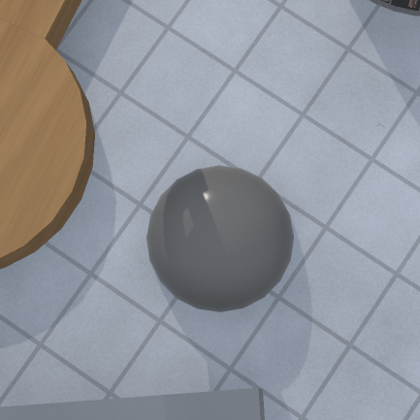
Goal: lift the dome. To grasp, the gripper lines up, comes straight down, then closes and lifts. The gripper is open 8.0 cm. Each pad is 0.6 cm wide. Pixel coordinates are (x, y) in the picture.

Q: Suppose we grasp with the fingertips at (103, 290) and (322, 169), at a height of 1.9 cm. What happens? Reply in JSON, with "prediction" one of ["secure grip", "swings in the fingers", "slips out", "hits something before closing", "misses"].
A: {"prediction": "slips out"}
